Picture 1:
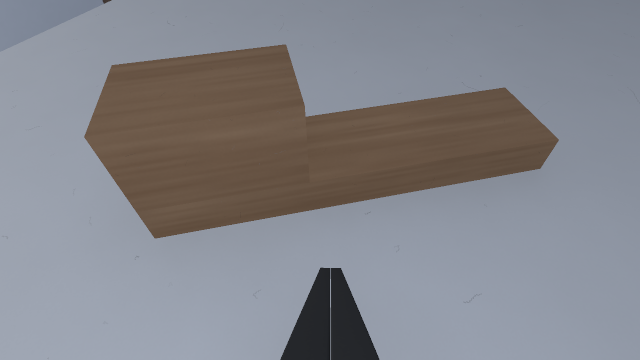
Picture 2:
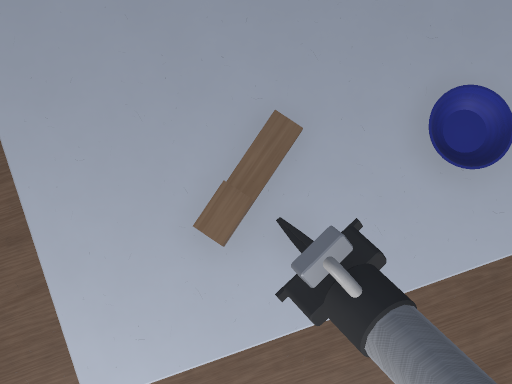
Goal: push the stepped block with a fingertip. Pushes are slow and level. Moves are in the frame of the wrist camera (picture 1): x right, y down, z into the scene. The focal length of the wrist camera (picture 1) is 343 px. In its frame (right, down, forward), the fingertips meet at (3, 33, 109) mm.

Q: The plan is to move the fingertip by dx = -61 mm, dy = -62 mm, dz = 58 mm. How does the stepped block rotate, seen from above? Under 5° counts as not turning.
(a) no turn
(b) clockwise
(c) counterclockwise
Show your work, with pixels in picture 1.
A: The push goes from (330, 283) to (201, 119).
In picture 1, it goes mostly up.
The center of mass is at (297, 143). Projected to the push's height, it's at (299, 161).
The push's line passes left of the center of mass.
Pushing up, left of the center of mass, turns it clockwise.
Answer: b

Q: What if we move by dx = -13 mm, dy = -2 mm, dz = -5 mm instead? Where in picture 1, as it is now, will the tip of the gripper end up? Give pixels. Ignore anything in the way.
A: (286, 280)

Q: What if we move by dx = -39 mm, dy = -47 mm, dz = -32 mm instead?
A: (160, 115)
